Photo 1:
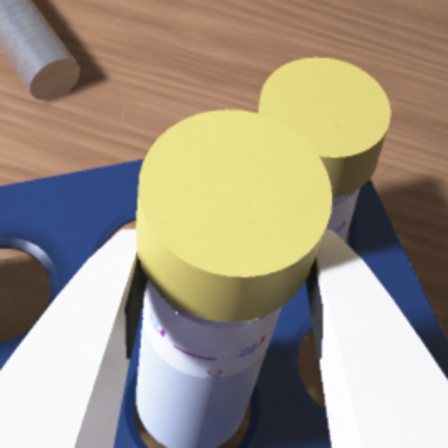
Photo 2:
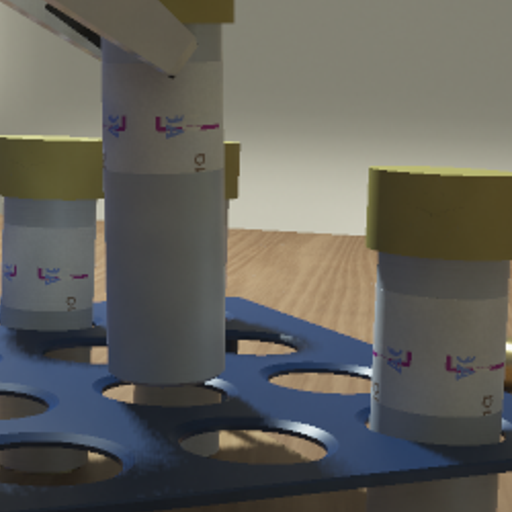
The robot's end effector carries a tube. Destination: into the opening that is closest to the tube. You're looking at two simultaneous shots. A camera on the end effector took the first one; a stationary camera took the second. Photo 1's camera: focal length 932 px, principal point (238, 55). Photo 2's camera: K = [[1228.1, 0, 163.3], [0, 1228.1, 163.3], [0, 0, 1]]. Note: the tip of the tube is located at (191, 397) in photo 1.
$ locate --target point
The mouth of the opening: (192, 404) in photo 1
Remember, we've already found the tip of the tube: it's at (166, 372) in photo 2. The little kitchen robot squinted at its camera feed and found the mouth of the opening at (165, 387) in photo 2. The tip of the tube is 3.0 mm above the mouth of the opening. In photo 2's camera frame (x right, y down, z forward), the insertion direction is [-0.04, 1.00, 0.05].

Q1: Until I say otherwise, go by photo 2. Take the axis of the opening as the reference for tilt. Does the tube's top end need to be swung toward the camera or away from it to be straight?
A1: The top end needs to be swung away from the camera.
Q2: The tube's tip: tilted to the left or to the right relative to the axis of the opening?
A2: Right
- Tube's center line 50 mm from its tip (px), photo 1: (215, 286)
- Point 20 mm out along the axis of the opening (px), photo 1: (196, 360)
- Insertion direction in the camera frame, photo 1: [-0.07, 0.69, 0.72]
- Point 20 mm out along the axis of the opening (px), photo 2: (169, 284)
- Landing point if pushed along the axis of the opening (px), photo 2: (166, 387)
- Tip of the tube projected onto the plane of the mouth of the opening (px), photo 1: (191, 403)
